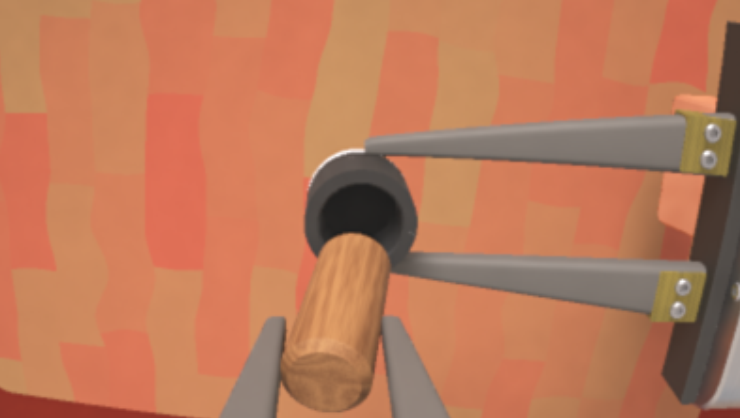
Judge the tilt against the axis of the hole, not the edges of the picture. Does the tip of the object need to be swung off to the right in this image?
No.
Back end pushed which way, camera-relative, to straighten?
Toward the camera.
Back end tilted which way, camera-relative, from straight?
Away from the camera.
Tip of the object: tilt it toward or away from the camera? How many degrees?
Away, 5°
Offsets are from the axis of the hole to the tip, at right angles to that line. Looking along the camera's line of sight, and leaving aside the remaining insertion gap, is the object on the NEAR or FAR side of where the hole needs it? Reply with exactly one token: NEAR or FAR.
FAR
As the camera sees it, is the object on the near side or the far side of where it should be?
the far side
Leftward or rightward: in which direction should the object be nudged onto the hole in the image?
Rightward
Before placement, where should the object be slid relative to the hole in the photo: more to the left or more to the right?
It should be slid more to the right.
